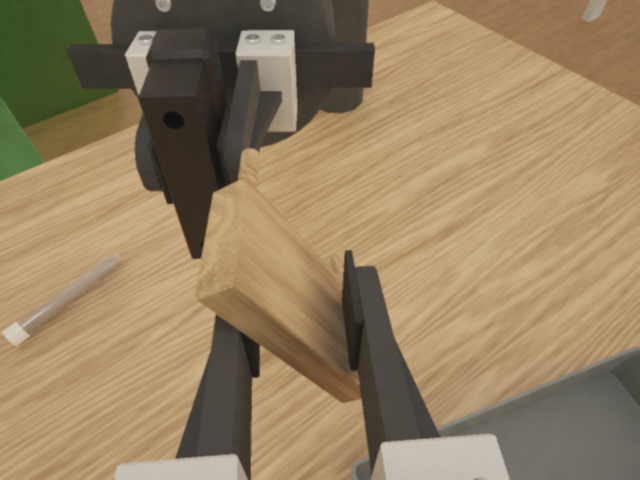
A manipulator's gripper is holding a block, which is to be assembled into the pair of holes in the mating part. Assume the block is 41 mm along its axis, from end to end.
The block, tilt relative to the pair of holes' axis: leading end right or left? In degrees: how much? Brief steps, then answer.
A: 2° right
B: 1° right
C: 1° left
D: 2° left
Leading end at (299, 210)
30 mm back along its center line: (299, 309)
If it were straight, that would be at (304, 308)
The difference has a component of 4.9 px left
At about 4.63 px/mm, that's 4.9 / 4.63 = 1.1 mm
Its back end leans asin(1.1 / 30) = 2° that way, so its leading end points right
Final answer: A
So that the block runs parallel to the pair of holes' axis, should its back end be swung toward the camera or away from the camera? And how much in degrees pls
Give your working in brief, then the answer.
If it were straight, the block would be seen about 45° from end-on
It's seen about 45° from end-on
Its back end leans 45 - 45 = 0°
Final answer: 0°
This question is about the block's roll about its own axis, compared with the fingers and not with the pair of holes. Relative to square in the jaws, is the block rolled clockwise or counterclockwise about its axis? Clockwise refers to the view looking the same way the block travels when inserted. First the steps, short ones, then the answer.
Across its leading end, its midline runs from (292, 213) to (305, 207)
Square in the fingers, that would run from (291, 210) to (306, 210)
So it's rolled about 29° counterclockwise
Final answer: counterclockwise
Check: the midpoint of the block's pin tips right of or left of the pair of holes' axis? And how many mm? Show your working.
Leading end at (299, 210), pair of holes at (193, 191)
Gap along the axis ≈ 4.9 mm
Pushed straight in, it lands at (298, 197)
Its miss has a component of 105.2 px right
Scale that way ≈ 3.88 px/mm
Offset = 105.2 / 3.88 = 27.1 mm
Final answer: 27.1 mm right
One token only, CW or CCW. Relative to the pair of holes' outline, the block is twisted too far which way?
CCW
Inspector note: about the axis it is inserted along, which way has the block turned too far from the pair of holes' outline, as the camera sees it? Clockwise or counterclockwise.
counterclockwise
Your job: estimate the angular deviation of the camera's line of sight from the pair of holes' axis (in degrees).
43
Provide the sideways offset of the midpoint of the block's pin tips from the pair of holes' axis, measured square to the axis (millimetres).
27.1
